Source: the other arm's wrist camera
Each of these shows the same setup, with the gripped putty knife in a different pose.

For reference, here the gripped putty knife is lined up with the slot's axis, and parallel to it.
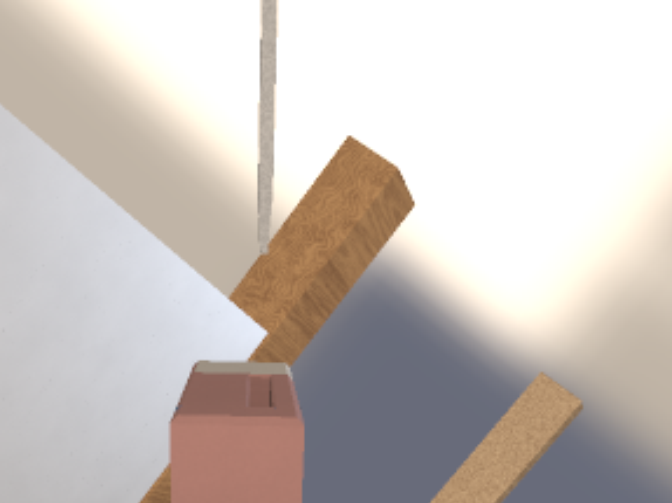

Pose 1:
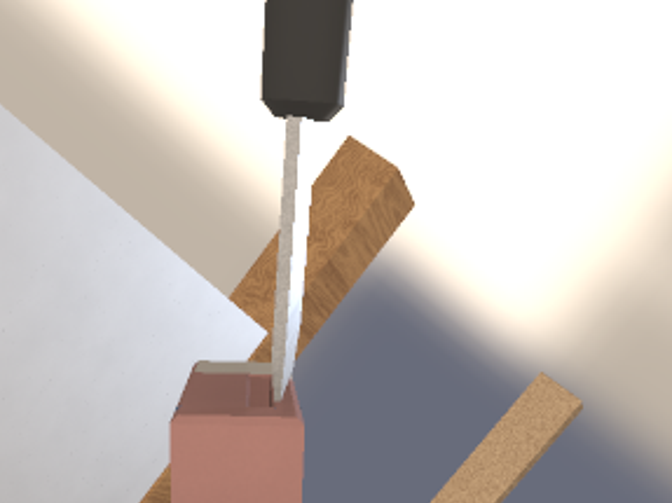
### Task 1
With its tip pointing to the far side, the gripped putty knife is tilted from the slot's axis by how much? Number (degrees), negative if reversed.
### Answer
+5
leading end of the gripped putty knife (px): (284, 383)
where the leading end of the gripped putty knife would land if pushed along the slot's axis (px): (283, 389)

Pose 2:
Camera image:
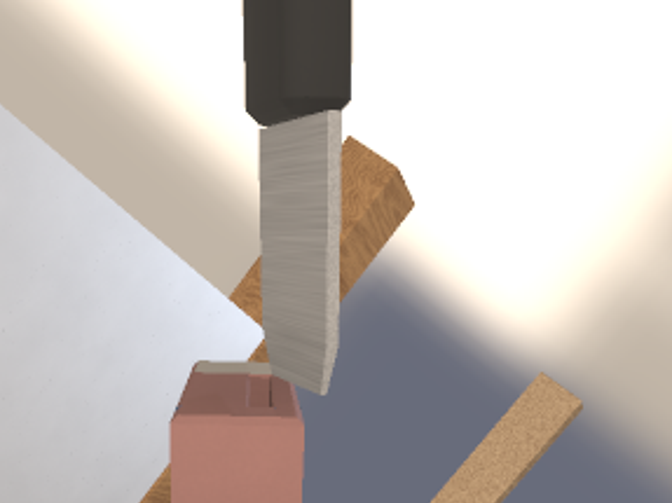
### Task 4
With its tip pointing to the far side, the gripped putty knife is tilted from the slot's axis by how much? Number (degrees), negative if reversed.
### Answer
0
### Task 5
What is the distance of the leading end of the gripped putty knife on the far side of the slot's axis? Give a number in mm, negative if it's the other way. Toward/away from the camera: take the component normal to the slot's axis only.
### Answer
0
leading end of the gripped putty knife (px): (297, 383)
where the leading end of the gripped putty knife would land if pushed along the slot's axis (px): (297, 389)

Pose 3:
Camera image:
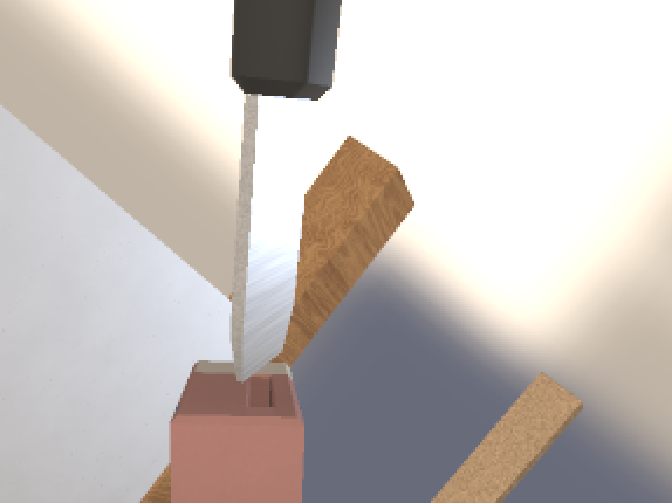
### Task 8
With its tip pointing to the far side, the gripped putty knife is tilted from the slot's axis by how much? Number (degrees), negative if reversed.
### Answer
+7
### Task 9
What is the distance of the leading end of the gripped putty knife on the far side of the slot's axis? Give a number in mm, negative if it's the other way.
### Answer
+1
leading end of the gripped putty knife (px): (260, 365)
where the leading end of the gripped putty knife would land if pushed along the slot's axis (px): (260, 388)

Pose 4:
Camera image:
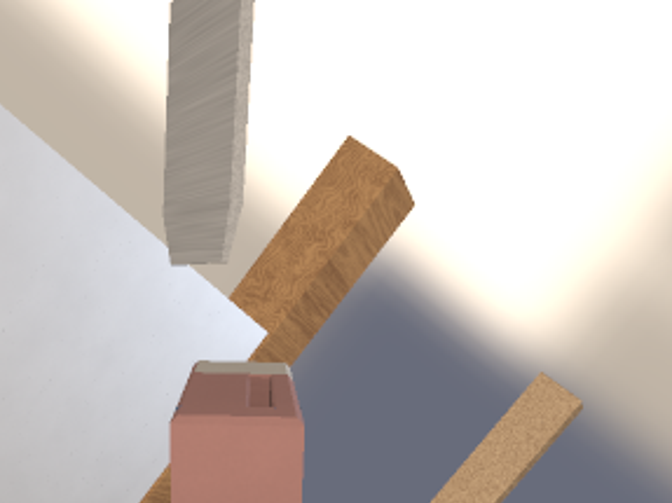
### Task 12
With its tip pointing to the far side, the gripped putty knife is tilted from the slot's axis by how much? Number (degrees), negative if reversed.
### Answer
-6
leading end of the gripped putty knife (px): (197, 263)
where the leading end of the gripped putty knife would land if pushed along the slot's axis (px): (198, 387)

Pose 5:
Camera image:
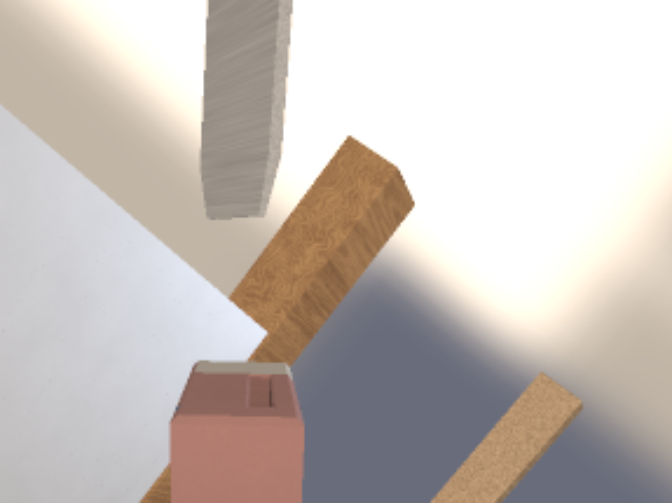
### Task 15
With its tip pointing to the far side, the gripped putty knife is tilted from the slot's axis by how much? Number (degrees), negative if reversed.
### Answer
-4
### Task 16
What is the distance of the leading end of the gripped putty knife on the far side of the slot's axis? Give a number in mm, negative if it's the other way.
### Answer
+2
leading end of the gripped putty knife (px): (234, 217)
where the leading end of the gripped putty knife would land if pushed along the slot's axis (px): (232, 386)

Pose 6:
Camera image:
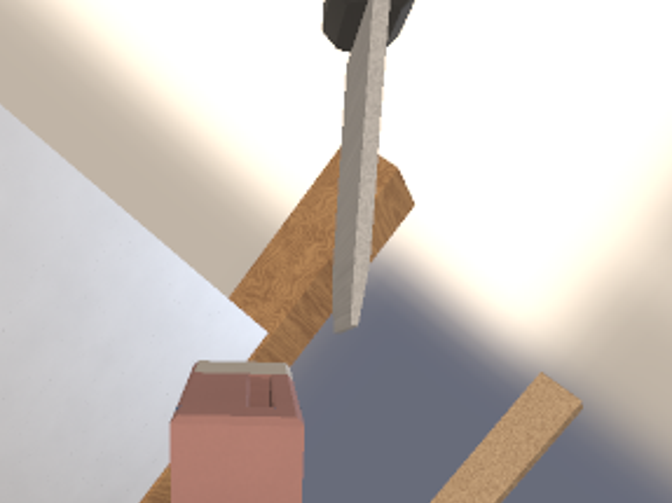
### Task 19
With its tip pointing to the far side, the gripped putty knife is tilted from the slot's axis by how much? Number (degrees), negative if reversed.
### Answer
-10
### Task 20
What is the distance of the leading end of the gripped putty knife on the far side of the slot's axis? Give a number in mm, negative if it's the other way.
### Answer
-15
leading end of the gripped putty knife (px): (344, 330)
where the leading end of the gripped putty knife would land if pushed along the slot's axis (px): (340, 410)
